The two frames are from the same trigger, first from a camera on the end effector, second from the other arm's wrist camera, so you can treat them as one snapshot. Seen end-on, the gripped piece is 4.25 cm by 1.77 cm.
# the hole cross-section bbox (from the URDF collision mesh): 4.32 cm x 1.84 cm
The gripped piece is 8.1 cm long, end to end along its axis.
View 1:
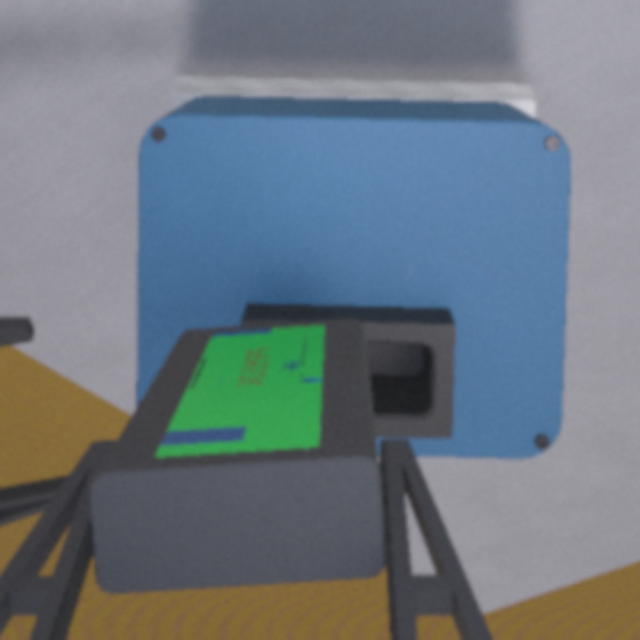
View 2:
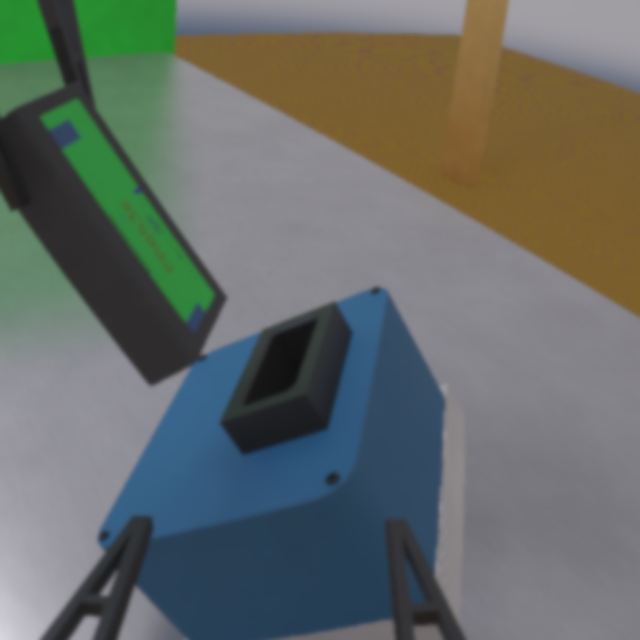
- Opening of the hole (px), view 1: [347, 379]
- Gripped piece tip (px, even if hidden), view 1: [273, 362]
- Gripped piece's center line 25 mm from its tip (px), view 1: [265, 398]
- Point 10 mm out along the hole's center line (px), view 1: [347, 395]
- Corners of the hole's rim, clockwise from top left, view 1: [262, 341], [433, 346], [431, 417], [261, 412]
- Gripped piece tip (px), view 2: [191, 339]
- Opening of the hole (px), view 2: [281, 357]
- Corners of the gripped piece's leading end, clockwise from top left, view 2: [187, 319], [228, 296], [196, 363], [148, 388]
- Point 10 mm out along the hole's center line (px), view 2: [265, 332]
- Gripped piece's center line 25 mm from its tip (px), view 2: [140, 271]
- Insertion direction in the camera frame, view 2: [0.47, 0.83, 0.29]
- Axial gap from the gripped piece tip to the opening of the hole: 23.8 mm
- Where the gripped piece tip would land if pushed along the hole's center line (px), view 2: [232, 401]
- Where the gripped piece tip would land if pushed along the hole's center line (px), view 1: [279, 327]
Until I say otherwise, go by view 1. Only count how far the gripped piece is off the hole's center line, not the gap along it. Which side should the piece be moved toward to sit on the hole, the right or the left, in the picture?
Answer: right
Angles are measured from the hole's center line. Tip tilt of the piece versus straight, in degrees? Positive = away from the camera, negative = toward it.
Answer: +4°
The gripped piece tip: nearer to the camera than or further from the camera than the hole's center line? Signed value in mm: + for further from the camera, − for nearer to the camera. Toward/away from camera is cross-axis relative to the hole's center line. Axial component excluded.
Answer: -12.0
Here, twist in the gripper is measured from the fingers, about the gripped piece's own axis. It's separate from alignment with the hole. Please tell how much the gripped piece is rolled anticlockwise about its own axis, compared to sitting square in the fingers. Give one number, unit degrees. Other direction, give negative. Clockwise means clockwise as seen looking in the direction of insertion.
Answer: 3
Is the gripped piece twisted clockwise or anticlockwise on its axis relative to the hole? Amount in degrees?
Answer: Anticlockwise, 5 degrees
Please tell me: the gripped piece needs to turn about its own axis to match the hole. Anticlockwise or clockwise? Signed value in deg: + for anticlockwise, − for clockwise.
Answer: -5
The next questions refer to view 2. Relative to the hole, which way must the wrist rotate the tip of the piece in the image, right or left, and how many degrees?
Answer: Left, 4 degrees
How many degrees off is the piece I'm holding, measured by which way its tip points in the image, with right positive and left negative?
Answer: 4°
